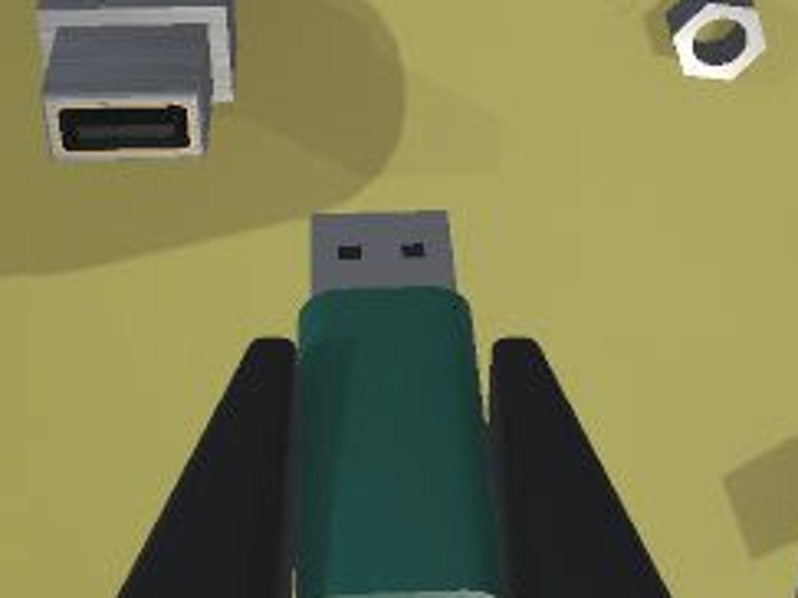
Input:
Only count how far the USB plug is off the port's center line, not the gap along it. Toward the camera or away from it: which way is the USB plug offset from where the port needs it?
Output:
Toward
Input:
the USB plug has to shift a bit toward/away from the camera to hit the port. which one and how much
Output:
away, 5.3 mm
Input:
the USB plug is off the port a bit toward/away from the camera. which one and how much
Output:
toward, 5.3 mm
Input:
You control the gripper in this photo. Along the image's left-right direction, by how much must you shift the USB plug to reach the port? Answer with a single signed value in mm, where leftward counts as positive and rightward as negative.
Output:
+24.2 mm
